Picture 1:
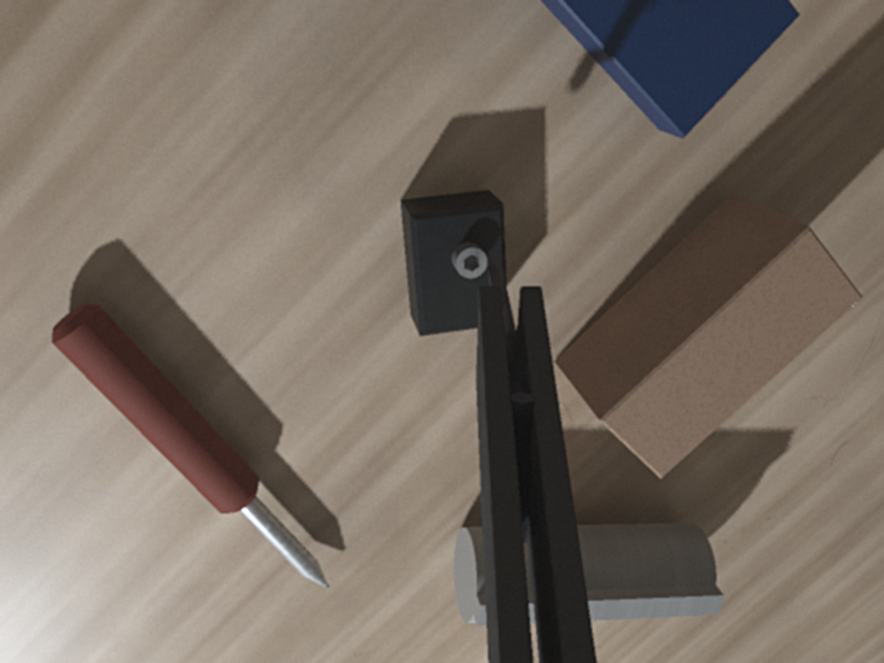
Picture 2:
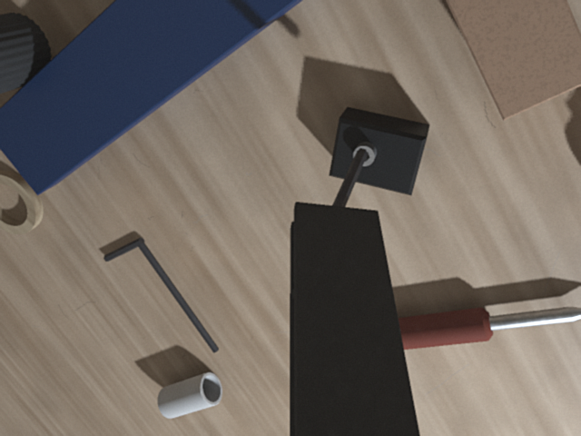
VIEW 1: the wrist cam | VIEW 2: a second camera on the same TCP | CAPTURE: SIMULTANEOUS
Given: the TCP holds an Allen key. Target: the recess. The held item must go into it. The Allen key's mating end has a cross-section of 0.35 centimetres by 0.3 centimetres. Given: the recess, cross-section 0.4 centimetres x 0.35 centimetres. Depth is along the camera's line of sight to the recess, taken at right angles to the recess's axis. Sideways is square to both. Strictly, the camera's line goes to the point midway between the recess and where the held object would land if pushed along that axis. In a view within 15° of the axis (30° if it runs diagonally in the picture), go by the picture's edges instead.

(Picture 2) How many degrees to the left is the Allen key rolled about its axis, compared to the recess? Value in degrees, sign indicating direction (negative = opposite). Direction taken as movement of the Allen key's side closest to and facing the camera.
-4

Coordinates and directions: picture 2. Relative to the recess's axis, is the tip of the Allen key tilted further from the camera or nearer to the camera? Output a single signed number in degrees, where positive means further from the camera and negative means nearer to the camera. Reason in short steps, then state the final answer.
If it were straight, the Allen key would be seen about 22° from end-on
It's seen about 33° from end-on
Its rear end leans 33 - 22 = 11° further from the camera, so its tip points nearer to the camera
Answer: -11

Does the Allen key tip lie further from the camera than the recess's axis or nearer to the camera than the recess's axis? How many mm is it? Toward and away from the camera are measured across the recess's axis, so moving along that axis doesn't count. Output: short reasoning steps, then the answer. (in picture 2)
Picture 2: tip at (362,152), recess at (363,156)
Picture 1: tip at (495,269), recess at (471,263)
Let g be the gap along the axis, d the offset away from picture 2's camera, and s the offset to the right in picture 2
s ≈ -0.9 mm
In picture 2 it looks -0.9 mm out along the axis: 0.37 g + 0.93 d + 0.01 s = -0.9
In picture 1 it looks 4.0 mm out along the axis: 0.37 g - 0.66 d + 0.65 s = 4.0
Solving: g = 6.2 mm, d = -3.4 mm
Answer: 3.4 mm nearer

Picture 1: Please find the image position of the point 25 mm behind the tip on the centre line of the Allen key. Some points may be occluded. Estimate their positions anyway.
(503,311)

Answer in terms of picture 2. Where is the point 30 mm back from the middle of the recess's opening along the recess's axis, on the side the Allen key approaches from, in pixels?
(345,193)

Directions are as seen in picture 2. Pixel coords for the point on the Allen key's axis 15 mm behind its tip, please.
(351,178)

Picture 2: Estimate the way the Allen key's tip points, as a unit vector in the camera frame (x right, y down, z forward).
[0.32, -0.59, 0.74]

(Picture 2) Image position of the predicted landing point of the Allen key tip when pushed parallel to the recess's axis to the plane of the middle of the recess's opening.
(365,145)

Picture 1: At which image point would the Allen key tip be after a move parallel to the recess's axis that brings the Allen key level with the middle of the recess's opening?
(487,260)

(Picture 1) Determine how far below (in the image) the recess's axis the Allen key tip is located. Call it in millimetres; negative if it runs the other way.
-0.3
